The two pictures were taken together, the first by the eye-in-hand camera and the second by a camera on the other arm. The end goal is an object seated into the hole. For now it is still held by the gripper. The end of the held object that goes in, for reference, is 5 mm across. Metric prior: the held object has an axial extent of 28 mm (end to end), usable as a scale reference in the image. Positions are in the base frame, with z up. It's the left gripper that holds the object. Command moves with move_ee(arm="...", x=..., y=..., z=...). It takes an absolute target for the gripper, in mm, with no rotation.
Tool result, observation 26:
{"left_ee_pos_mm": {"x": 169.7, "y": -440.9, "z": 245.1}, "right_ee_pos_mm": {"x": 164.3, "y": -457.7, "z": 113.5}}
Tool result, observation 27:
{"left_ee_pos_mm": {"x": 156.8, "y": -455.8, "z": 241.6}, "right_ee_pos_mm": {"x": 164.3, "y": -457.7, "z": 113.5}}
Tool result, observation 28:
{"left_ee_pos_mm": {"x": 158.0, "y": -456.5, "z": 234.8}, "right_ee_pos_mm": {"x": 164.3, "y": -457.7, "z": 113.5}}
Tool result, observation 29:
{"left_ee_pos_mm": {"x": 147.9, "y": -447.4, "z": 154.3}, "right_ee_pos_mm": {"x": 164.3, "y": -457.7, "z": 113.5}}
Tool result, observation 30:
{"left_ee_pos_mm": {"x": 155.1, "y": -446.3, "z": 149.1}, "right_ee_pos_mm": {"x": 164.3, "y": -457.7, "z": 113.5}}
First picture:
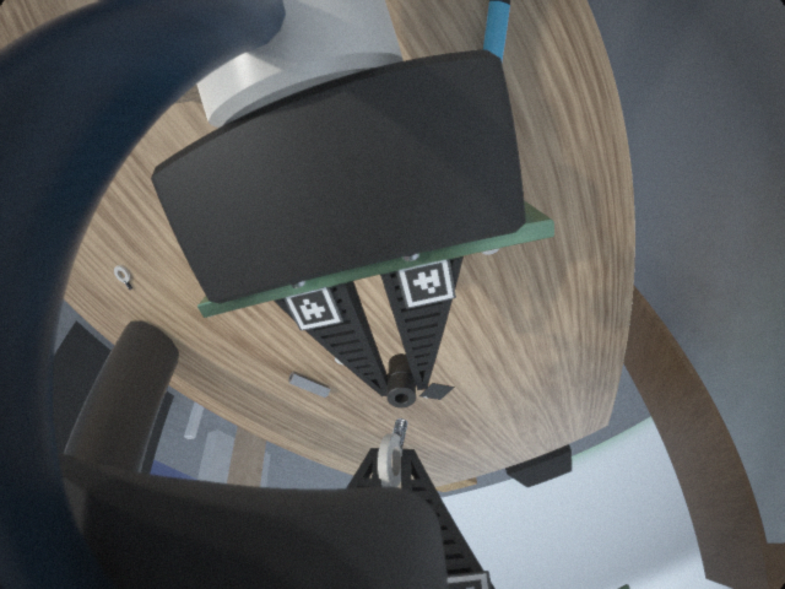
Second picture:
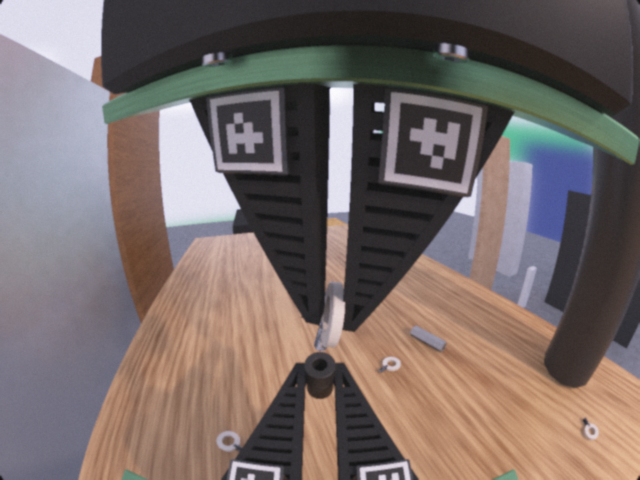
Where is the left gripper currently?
{"x": 155.1, "y": -446.3, "z": 149.1}
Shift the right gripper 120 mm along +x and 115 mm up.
move_ee(arm="right", x=284.3, y=-457.7, z=228.5)
